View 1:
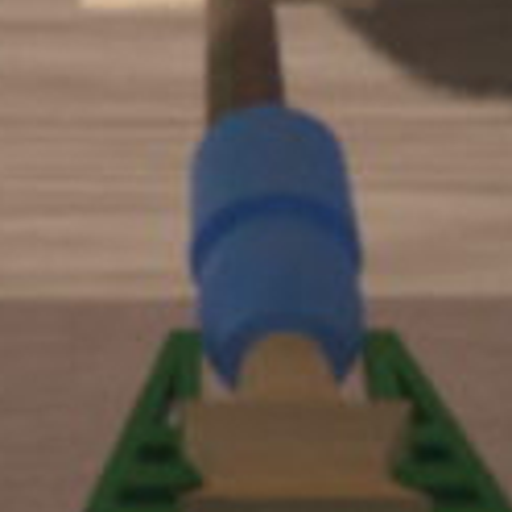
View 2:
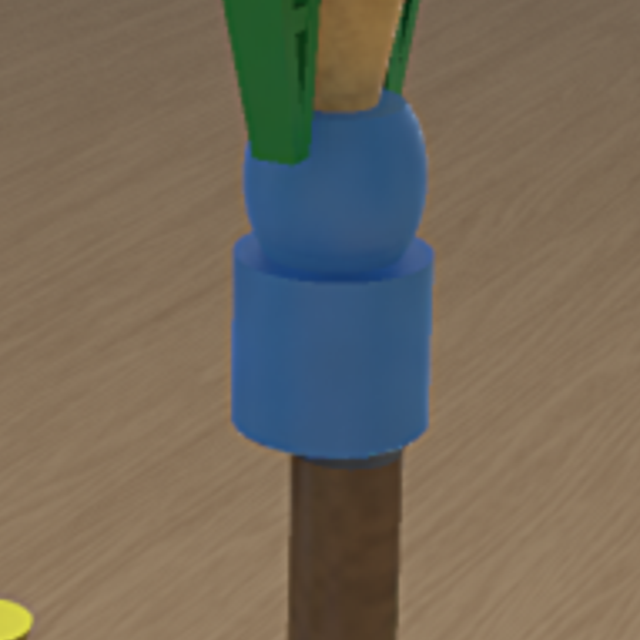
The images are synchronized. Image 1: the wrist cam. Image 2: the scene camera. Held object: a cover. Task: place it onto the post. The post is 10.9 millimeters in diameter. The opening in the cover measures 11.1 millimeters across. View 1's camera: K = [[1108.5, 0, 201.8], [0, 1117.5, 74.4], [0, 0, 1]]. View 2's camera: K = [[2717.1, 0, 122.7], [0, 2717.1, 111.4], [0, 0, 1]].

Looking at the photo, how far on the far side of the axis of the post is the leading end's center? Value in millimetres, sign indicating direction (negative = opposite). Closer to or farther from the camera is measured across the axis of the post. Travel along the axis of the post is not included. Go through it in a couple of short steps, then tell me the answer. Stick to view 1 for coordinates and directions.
View 1: leading end at (268, 169), post at (247, 148)
View 2: leading end at (329, 421), post at (347, 447)
Let g be the gap along the axis, d the offset away from view 1's camera, and s the offset to the right in view 1
s ≈ 2.3 mm
In view 1 it looks 2.7 mm out along the axis: 0.56 g + 0.83 d - 0.01 s = 2.7
In view 2 it looks 2.5 mm out along the axis: 0.92 g + 0.13 d - 0.36 s = 2.5
Solving: g = 3.5 mm, d = 0.9 mm
Answer: 0.9
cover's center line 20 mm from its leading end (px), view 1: (277, 280)
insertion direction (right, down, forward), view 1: [0.00, -0.51, 0.86]
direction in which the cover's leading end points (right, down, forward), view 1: [0.00, -0.51, 0.86]
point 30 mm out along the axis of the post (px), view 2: (354, 151)
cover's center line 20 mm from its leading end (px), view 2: (333, 223)
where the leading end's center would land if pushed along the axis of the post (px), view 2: (328, 454)
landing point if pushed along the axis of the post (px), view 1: (266, 153)
